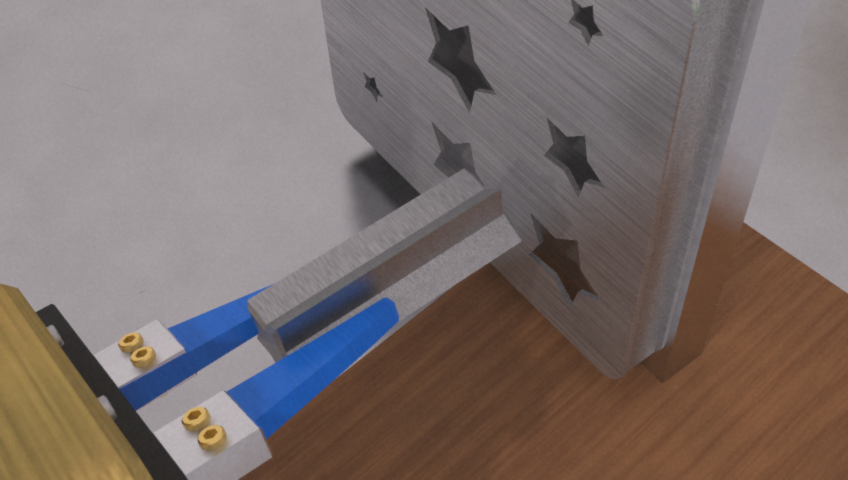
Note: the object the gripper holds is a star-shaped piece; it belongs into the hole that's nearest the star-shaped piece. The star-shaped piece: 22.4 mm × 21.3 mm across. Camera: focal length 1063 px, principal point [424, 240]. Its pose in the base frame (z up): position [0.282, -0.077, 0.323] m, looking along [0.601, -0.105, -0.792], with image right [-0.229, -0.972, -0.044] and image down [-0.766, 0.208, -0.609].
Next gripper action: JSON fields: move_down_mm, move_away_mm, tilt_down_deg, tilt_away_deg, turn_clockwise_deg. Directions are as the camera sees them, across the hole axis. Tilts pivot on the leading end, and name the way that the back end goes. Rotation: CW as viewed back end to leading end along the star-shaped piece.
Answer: {"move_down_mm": 0.0, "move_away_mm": 0.0, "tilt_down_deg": 0, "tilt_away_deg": 0, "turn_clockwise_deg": 0}
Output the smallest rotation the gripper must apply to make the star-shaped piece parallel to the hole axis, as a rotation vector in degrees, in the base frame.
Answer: [0, 0, 0]
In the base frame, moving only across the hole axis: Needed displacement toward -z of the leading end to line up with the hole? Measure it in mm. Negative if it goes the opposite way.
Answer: 0.0
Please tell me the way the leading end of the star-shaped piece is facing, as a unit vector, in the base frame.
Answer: [0.41, -0.91, 0.00]
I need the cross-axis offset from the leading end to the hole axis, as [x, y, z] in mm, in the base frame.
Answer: [0.0, 0.0, 0.0]
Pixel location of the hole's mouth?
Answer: [571, 159]
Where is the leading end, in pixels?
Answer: [492, 208]
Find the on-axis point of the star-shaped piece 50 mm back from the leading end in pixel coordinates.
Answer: [318, 319]
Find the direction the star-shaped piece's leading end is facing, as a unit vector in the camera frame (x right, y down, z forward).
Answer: [0.80, -0.50, 0.34]
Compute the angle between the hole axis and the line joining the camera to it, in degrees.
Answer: 61 degrees
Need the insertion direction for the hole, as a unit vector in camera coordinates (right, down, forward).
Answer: [0.80, -0.50, 0.34]
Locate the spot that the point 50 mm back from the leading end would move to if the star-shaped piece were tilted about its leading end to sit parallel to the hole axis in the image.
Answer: [318, 319]
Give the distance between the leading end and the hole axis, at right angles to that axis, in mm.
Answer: 0.0 mm
